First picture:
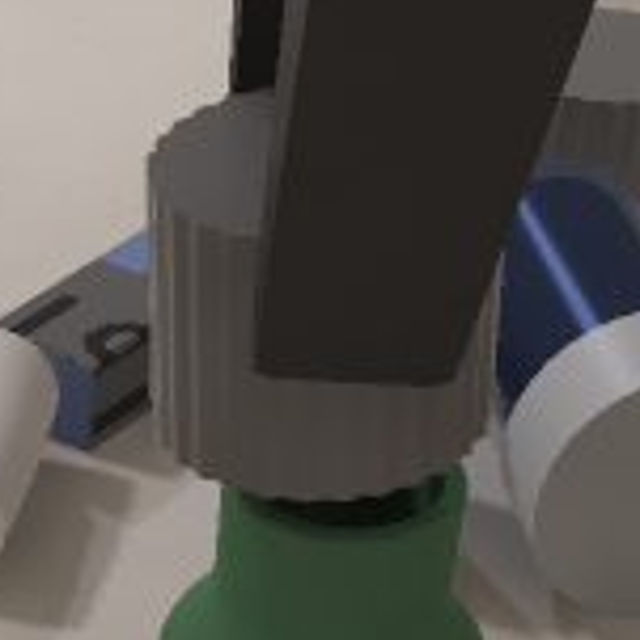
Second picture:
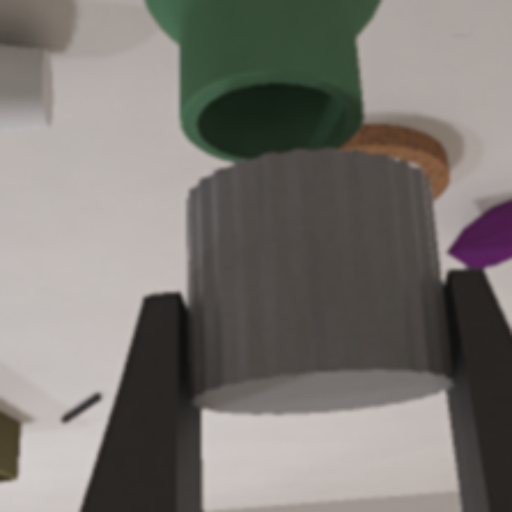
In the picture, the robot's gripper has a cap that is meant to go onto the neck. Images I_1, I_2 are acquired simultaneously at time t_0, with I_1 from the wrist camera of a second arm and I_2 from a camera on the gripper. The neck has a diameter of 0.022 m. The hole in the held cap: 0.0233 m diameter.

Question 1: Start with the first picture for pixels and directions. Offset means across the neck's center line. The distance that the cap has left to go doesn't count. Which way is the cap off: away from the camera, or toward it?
toward

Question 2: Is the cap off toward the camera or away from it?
toward

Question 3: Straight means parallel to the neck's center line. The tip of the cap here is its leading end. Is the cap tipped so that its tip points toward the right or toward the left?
Its tip points toward the right.
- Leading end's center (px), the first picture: [320, 410]
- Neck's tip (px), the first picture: [345, 472]
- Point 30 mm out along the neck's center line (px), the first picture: [384, 157]
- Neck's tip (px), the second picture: [273, 124]
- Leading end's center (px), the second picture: [309, 199]
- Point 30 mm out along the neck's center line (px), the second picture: [287, 371]
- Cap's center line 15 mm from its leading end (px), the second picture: [317, 322]
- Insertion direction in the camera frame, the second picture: [-0.08, -0.91, 0.40]
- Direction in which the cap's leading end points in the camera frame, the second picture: [-0.07, -0.94, 0.32]
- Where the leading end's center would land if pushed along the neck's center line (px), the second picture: [304, 136]
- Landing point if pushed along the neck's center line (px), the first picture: [310, 494]
